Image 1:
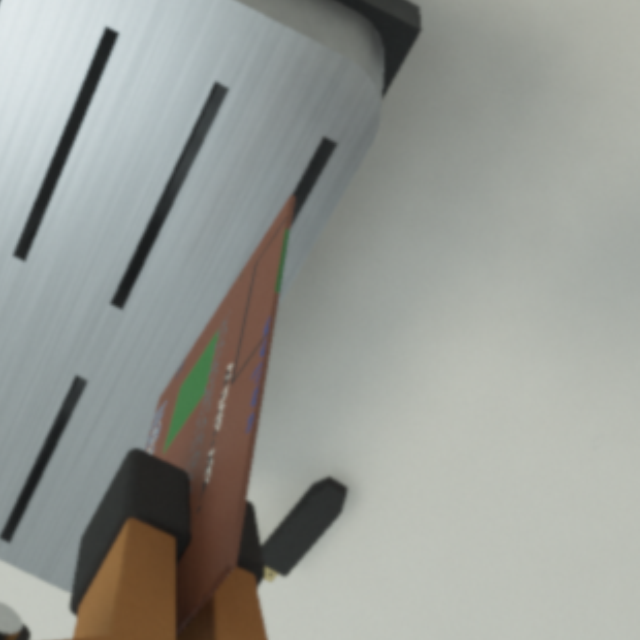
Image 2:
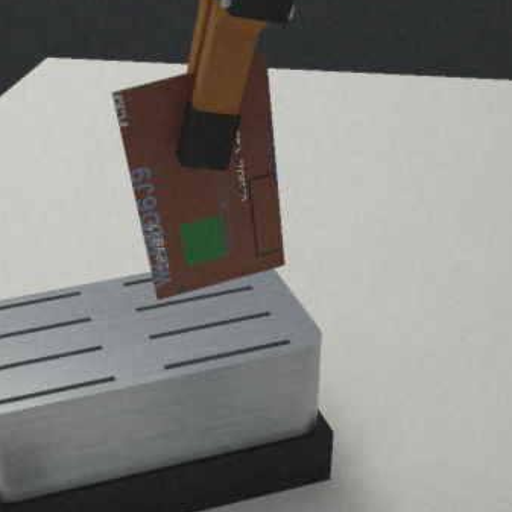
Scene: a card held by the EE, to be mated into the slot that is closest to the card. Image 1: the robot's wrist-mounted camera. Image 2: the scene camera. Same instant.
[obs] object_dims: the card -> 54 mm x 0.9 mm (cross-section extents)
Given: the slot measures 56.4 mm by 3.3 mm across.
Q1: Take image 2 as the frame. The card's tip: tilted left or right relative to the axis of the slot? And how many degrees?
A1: Right, 6°
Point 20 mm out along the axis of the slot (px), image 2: (226, 313)
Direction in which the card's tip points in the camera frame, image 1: [0.17, -0.59, 0.79]
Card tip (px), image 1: (222, 304)
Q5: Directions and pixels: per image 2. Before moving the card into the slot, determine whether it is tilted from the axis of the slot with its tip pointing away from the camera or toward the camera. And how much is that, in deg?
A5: Away, 6°
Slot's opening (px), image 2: (227, 354)
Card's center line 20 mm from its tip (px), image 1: (206, 368)
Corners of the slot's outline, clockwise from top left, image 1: (323, 135), (338, 143), (218, 358), (205, 351)
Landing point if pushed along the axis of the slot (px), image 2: (223, 347)
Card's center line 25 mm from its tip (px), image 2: (213, 229)
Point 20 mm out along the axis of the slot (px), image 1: (257, 292)
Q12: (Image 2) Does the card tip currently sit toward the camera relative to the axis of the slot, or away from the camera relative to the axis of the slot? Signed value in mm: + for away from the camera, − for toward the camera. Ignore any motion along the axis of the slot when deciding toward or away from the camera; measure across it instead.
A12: 5.5
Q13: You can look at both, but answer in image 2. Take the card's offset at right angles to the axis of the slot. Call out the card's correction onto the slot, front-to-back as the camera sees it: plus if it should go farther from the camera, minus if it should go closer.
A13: -5.5 mm
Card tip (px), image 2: (221, 282)
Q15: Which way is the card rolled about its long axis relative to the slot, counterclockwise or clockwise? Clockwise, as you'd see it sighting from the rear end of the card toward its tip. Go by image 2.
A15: Clockwise
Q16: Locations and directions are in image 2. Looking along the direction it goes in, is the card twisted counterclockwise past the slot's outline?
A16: No.
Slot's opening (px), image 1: (268, 253)
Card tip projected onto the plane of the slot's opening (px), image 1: (243, 242)
